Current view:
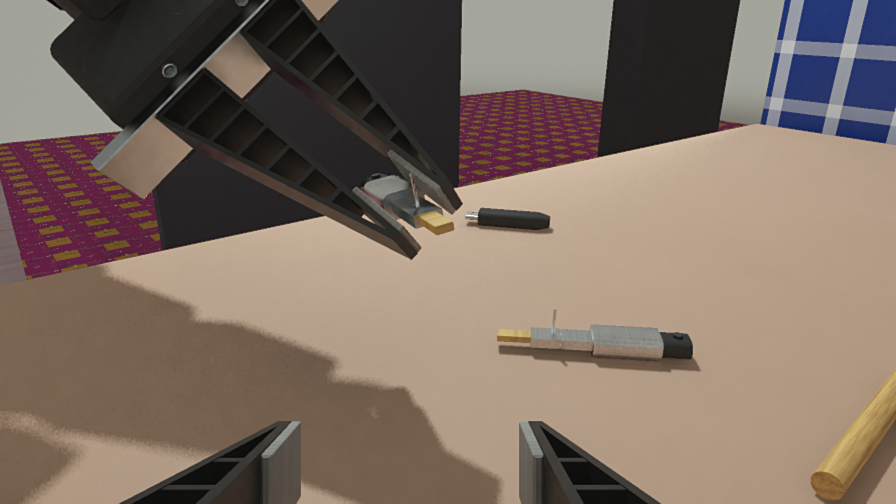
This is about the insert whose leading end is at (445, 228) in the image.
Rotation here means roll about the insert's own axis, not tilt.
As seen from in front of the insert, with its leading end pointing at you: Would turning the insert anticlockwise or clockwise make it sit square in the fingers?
Anticlockwise
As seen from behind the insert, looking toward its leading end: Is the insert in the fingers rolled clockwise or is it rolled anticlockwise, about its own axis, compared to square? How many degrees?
Anticlockwise, 32°
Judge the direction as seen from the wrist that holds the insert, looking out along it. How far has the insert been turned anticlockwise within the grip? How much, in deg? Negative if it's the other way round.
32
